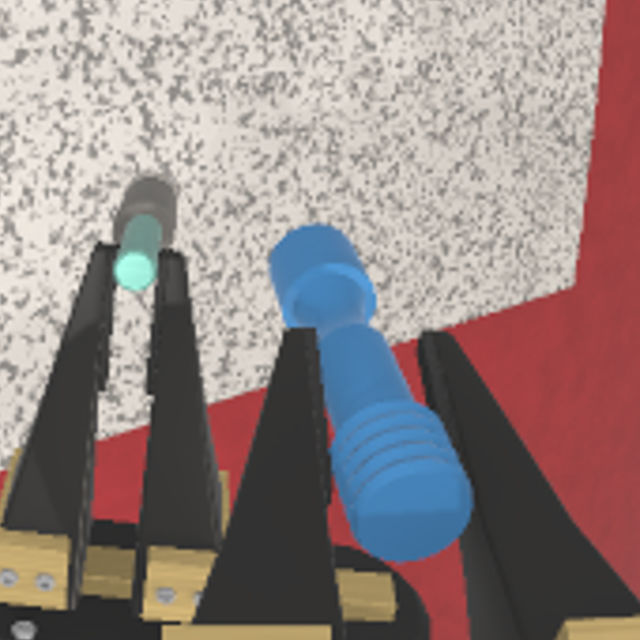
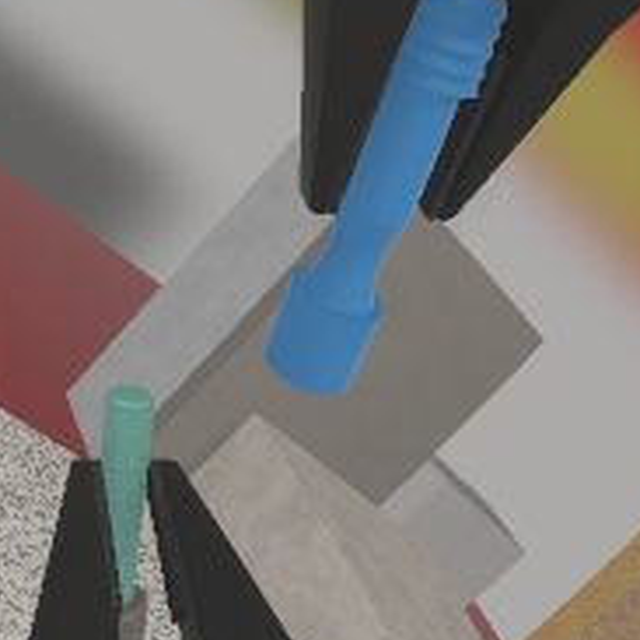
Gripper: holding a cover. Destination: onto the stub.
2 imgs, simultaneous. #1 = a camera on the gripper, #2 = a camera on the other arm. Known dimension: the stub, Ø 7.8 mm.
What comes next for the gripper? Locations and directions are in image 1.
Swing the cover's tail end 6 deg left and 16 deg toward the top of the picture, pivoting on its leading end. Shift the cover 31 mm left and 2 mm toward the bottom of the picture. Then push it straight on.

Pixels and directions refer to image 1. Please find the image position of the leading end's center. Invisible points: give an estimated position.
(312, 263)

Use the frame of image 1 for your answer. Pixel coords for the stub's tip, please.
(134, 271)

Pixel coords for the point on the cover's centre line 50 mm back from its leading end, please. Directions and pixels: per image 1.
(381, 433)

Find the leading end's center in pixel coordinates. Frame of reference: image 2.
(307, 365)

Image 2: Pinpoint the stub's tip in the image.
(130, 393)

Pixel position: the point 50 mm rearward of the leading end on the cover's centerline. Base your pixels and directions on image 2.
(415, 93)

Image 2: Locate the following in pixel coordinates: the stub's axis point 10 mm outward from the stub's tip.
(135, 333)

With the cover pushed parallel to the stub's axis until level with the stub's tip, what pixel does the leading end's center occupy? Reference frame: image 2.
(304, 382)

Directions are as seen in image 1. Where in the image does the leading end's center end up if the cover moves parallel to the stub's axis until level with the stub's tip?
(310, 259)

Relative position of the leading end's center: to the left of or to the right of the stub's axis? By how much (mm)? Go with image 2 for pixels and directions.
right, 28 mm

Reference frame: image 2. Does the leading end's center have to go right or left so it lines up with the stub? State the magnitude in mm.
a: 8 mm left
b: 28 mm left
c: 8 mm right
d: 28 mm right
b
